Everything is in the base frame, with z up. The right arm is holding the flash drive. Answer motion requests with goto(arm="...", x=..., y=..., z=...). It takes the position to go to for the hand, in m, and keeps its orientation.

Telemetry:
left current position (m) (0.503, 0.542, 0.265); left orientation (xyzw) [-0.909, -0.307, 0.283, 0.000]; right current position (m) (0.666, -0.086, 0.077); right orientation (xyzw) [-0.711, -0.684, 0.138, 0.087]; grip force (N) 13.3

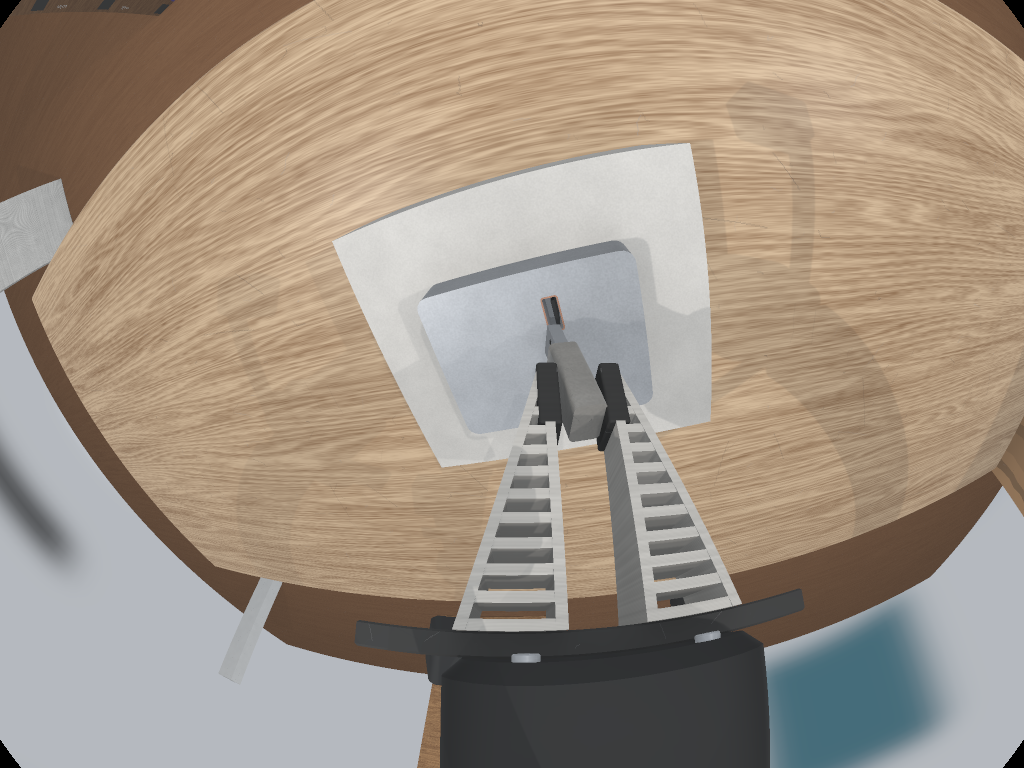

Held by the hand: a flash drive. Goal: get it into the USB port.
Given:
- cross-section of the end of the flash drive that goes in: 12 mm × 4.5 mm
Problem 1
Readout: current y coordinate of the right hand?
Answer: -0.086
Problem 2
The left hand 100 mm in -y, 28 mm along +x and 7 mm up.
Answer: goto(arm="left", x=0.531, y=0.442, z=0.272)
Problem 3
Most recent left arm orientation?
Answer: [-0.909, -0.307, 0.283, 0.000]
